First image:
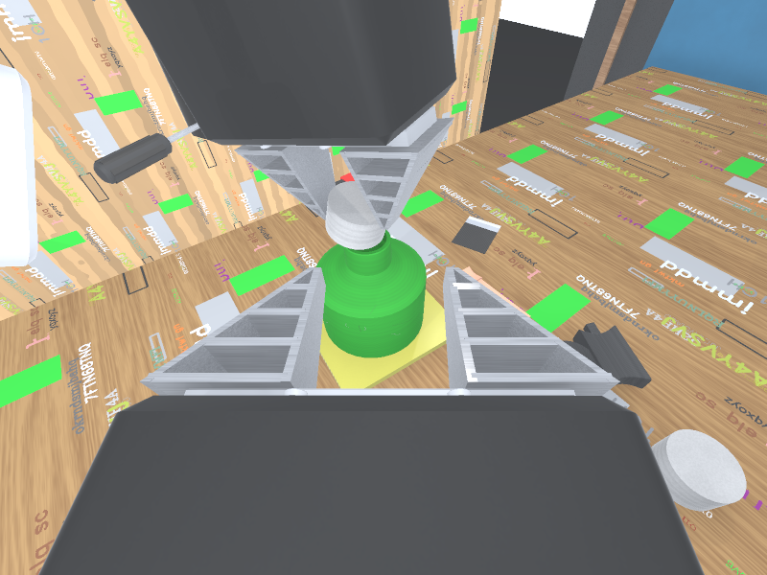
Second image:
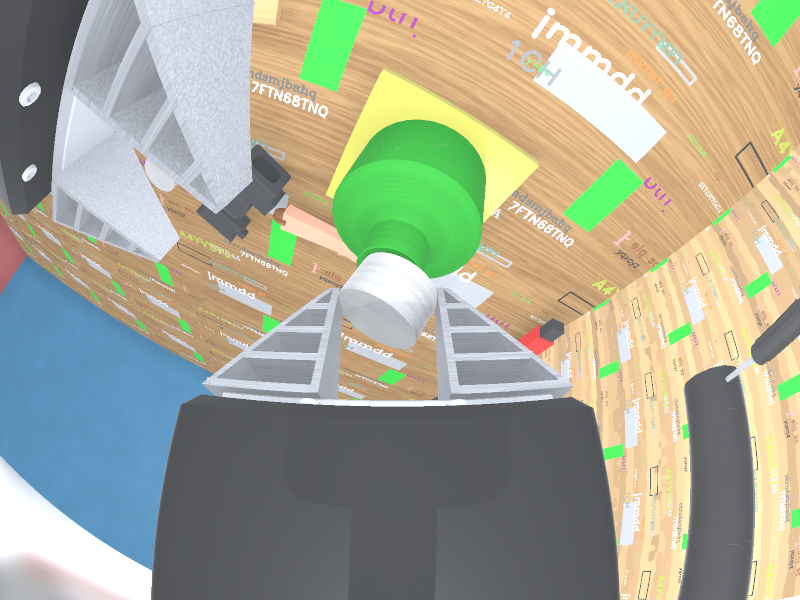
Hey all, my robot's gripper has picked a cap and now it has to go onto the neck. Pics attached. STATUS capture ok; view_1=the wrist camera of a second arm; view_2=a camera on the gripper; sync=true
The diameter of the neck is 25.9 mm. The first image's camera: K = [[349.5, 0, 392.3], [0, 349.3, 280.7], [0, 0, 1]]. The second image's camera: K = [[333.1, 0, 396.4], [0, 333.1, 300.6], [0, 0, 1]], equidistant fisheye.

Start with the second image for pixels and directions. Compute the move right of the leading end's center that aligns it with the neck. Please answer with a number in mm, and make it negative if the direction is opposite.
-5.2

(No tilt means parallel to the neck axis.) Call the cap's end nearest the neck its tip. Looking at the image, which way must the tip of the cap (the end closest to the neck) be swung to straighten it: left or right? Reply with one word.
left

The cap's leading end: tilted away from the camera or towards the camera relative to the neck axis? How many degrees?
5° towards

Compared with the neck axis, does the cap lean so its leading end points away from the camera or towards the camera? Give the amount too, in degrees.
5° towards

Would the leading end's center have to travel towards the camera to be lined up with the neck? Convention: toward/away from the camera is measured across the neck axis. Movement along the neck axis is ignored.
No

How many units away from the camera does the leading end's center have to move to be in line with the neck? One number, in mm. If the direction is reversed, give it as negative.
2.6
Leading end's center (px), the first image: (355, 227)
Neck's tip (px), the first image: (366, 238)
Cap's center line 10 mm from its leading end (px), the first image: (358, 213)
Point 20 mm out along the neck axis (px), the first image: (363, 207)
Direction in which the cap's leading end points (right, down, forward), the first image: [-0.22, 0.58, 0.79]
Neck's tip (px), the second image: (388, 271)
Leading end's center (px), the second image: (399, 284)
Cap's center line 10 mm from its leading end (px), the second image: (385, 304)
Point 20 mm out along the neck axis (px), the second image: (374, 314)
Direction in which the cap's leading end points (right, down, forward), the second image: [0.48, -0.73, 0.49]
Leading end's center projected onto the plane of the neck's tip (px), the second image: (403, 271)
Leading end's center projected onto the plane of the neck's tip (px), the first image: (356, 236)
